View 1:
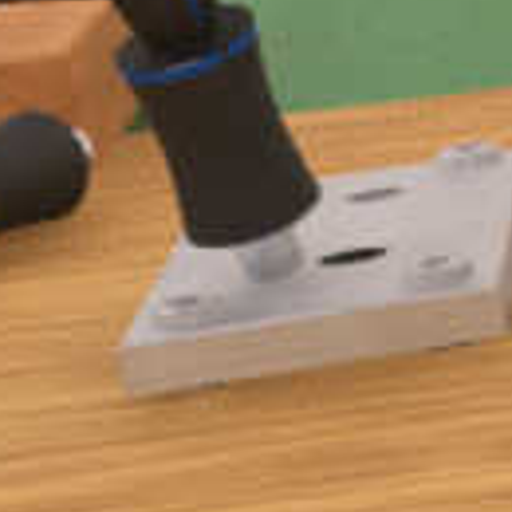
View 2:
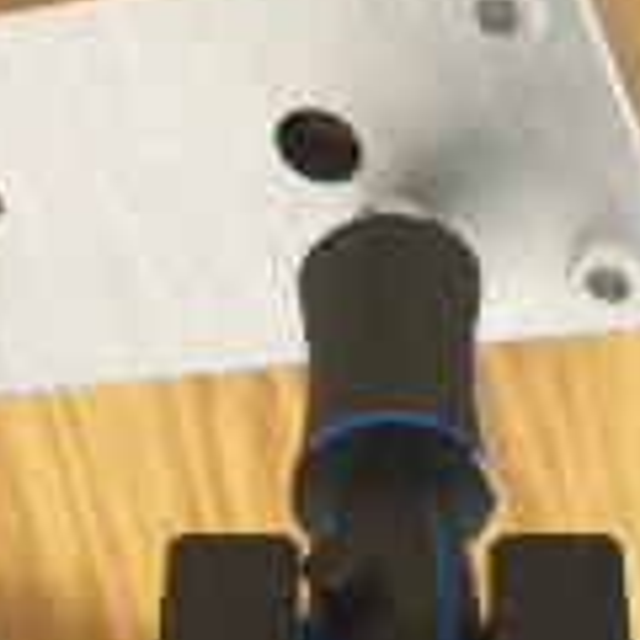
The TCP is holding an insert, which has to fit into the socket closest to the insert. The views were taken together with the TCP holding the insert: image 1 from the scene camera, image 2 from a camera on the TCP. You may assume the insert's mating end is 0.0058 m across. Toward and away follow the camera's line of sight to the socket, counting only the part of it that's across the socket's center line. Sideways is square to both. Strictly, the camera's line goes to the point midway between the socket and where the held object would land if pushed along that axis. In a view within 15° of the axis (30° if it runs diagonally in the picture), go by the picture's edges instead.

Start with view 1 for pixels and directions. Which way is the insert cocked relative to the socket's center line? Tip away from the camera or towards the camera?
Away
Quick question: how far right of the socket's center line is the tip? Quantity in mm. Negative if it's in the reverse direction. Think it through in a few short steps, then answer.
Tip at (274, 265), socket at (352, 256)
Gap along the axis ≈ 0.9 mm
Pushed straight in, it lands at (276, 275)
Its miss has a component of 78.7 px left
Scale that way ≈ 11.12 px/mm
Offset = 78.7 / 11.12 = 7.1 mm
Final answer: -7.1
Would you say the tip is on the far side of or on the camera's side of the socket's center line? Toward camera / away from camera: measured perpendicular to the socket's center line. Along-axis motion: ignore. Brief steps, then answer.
View 1: tip at (274, 265), socket at (352, 256)
View 2: tip at (389, 226), socket at (319, 146)
Let g be the gap along the axis, d the offset away from view 1's camera, and s the offset to the right in view 1
s ≈ -7.1 mm
In view 1 it looks 0.4 mm out along the axis: 0.98 g + 0.19 d = 0.4
In view 2 it looks 7.1 mm across the axis (right is positive): -0.62 d - 0.79 s = 7.1
Solving: g = 0.9 mm, d = -2.4 mm
Final answer: Camera's side
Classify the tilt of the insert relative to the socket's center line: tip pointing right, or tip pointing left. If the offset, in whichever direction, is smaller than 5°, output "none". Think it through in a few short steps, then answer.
Tip at (274, 265)
20 mm back along its center line: (203, 86)
If it were straight, that would be at (239, 61)
The difference has a component of 39.4 px left
At about 11.4 px/mm, that's 39.4 / 11.4 = 3.5 mm
Its back end leans asin(3.5 / 20) = 10° that way, so its tip points right
Final answer: Right
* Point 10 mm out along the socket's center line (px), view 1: (335, 156)
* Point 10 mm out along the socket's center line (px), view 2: (271, 233)
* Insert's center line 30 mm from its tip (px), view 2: (393, 557)
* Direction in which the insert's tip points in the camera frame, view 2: [-0.01, -0.52, 0.86]
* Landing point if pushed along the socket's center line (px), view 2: (393, 218)
